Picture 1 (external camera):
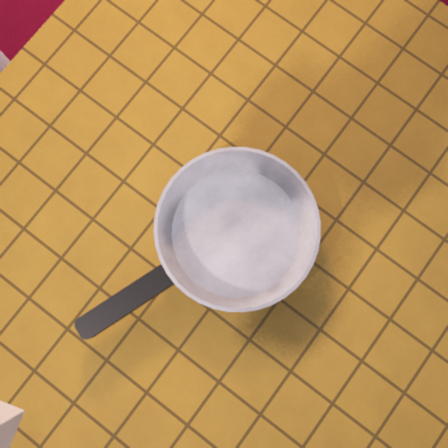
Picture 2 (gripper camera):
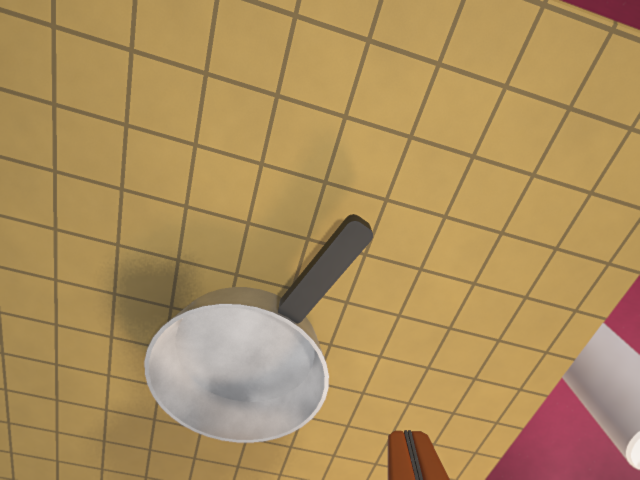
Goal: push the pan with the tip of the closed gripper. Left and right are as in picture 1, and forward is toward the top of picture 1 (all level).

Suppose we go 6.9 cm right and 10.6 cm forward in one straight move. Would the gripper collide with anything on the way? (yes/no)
no
